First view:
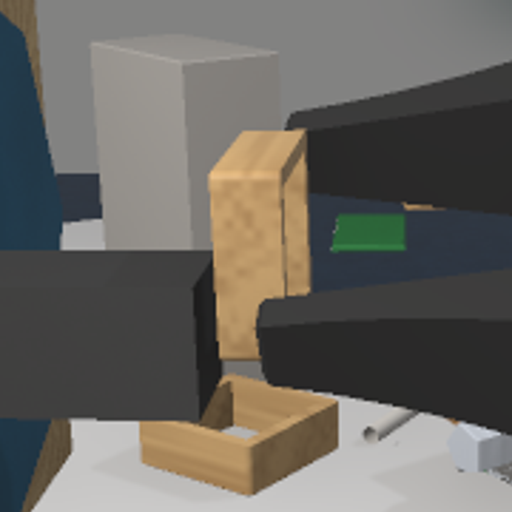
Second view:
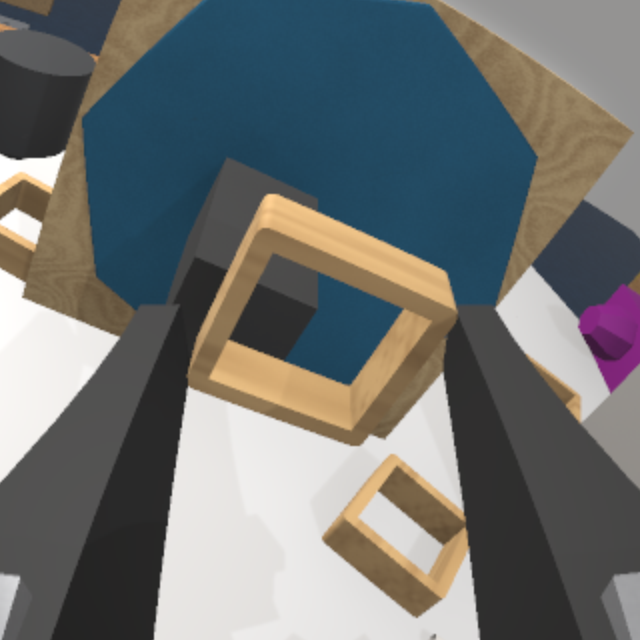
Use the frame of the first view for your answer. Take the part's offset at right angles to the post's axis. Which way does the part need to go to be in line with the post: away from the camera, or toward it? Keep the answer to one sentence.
It needs to go toward the camera.
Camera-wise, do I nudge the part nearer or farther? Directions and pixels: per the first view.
nearer
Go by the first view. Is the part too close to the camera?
No.
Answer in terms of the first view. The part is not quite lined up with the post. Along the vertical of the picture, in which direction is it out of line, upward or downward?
Upward
